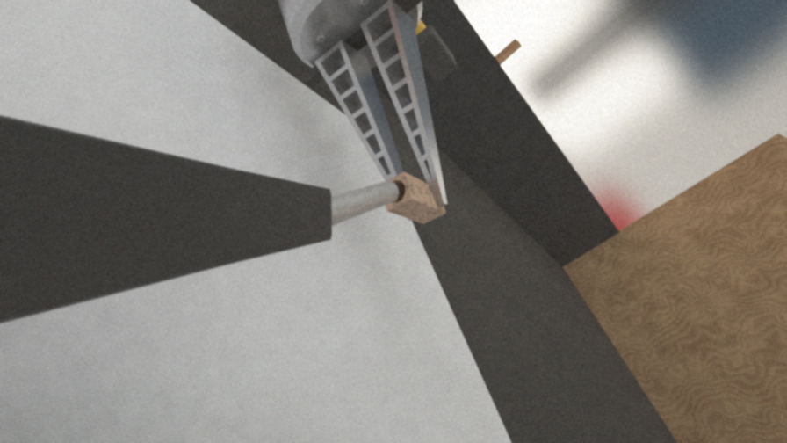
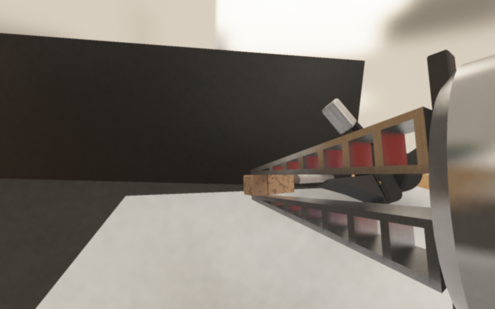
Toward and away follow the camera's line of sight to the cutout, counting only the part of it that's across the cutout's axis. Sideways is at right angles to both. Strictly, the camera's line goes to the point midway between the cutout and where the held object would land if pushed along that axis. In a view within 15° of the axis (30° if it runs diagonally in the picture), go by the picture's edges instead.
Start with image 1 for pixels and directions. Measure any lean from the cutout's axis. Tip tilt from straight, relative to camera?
15.6° away from the camera.
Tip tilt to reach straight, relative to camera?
15.6° toward the camera.
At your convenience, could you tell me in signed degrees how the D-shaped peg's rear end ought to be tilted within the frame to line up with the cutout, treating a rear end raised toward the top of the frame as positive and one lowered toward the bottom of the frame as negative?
+18.4°
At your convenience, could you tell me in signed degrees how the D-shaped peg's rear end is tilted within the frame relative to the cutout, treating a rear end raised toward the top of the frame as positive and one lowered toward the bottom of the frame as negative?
-18.4°
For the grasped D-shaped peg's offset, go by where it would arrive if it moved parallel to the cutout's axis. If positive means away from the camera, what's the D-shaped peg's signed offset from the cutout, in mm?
-3.7 mm
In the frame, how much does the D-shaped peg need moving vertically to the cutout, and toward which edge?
1.4 mm, toward the top edge
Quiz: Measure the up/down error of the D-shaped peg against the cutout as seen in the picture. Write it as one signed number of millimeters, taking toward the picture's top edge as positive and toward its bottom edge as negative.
-1.4 mm
